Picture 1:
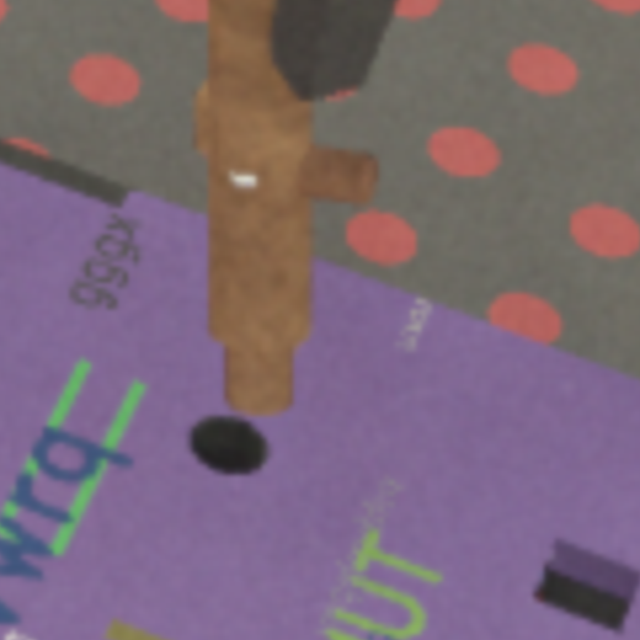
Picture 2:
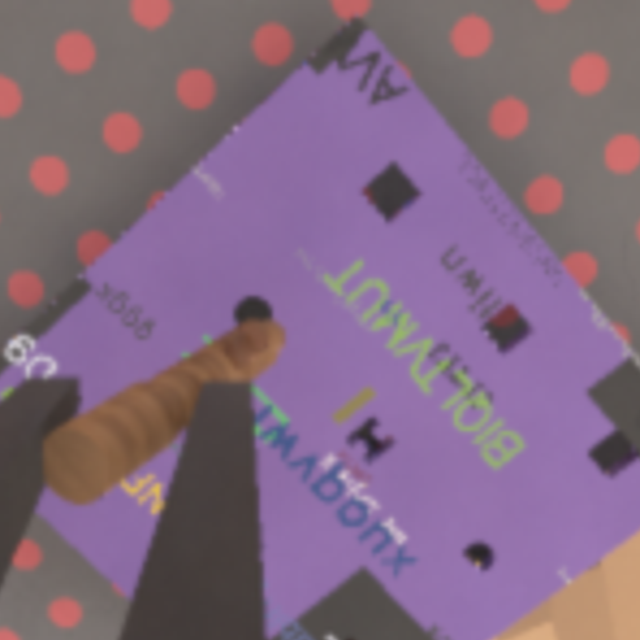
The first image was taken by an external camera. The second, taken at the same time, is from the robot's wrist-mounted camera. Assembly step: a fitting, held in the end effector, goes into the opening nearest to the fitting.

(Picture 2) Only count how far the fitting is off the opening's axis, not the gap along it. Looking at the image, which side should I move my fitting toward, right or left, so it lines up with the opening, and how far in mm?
Left, 3.0 mm

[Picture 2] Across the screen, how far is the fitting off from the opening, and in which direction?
3.0 mm to the right

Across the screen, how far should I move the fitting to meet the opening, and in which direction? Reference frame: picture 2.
3.0 mm to the left

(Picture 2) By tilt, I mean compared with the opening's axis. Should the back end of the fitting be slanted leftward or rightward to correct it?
It should be slanted rightward.
